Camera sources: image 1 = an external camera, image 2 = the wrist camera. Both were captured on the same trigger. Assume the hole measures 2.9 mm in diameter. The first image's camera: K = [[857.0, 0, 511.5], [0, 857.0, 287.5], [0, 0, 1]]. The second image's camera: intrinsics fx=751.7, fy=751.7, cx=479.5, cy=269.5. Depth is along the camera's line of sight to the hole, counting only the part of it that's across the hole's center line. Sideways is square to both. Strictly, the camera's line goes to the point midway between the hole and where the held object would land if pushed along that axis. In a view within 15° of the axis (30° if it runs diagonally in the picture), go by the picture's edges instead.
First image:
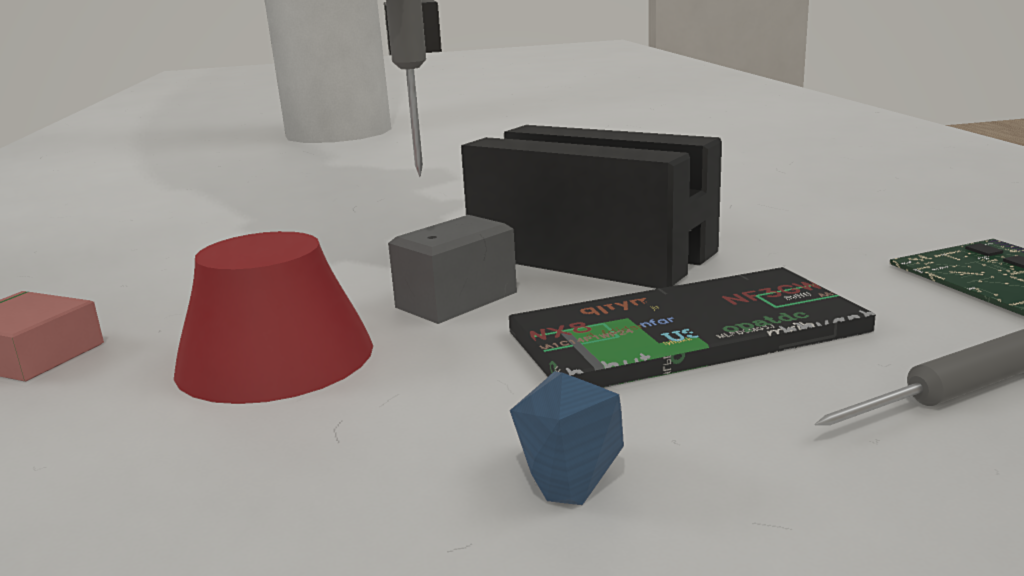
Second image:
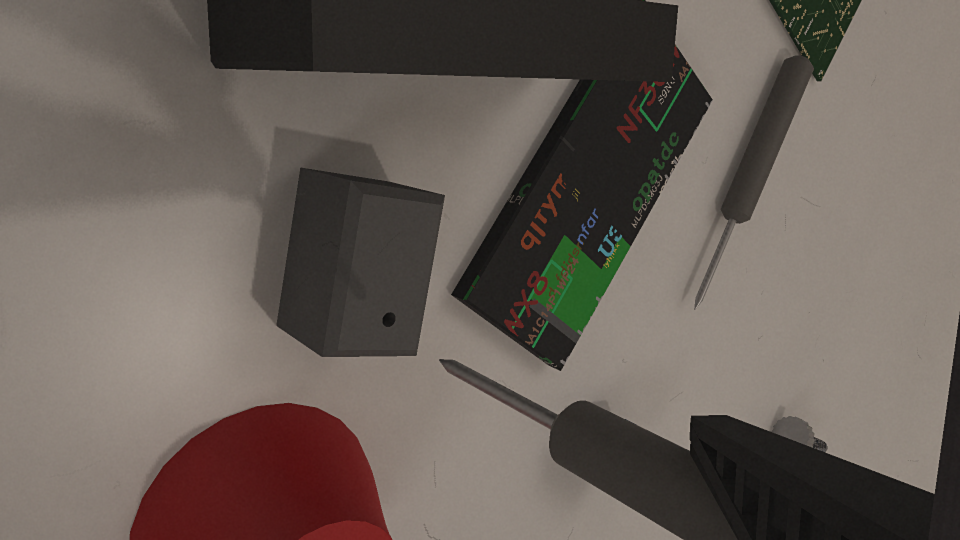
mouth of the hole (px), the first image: [432, 237]
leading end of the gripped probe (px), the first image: [419, 177]
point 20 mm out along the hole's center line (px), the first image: [426, 169]
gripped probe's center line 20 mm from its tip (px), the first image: [413, 105]
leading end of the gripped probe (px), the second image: [439, 360]
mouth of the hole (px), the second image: [389, 319]
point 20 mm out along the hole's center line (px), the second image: [451, 351]
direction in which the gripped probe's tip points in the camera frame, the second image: [-0.61, -0.21, 0.77]
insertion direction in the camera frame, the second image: [-0.61, -0.21, 0.77]
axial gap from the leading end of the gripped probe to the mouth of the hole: 18.2 mm
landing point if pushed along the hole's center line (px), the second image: [384, 329]
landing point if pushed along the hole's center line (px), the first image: [425, 238]
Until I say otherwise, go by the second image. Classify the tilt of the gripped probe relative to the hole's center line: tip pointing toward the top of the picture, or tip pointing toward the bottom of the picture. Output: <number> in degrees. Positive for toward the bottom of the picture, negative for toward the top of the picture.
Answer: 0
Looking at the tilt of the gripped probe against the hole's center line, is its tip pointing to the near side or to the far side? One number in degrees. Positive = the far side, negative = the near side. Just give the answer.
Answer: 0
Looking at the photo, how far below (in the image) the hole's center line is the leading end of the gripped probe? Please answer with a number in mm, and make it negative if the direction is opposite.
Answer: 2.1
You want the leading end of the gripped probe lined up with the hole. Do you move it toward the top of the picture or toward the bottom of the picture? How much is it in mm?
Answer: 2.1 mm up
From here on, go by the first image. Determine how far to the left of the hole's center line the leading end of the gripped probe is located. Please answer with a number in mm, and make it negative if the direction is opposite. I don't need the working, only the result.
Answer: 1.9
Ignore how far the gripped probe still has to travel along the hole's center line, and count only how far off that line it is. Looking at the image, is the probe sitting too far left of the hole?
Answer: Yes
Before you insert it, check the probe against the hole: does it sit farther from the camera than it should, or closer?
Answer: Closer
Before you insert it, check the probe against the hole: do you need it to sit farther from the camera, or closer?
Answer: Farther
